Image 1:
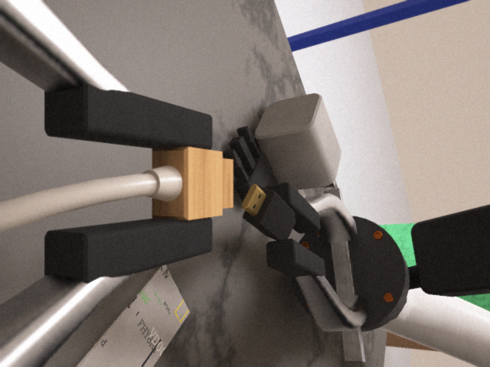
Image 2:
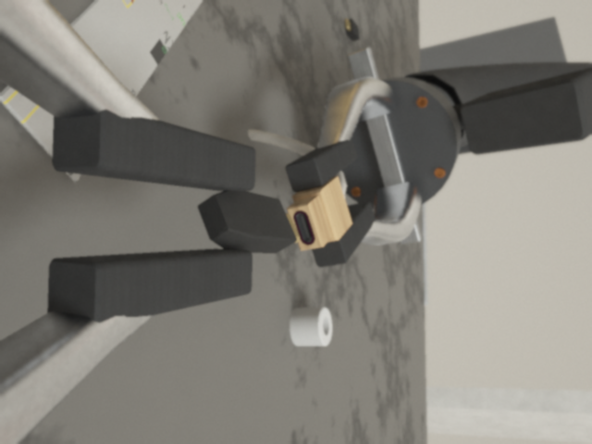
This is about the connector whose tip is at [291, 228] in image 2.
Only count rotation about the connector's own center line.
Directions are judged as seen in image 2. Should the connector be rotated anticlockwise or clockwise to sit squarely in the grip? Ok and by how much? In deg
Clockwise, 30.0 degrees
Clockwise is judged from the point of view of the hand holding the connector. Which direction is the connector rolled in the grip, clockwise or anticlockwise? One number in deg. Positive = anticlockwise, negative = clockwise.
30.0
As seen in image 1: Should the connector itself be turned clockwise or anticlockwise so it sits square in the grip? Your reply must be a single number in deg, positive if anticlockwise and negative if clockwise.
30.0
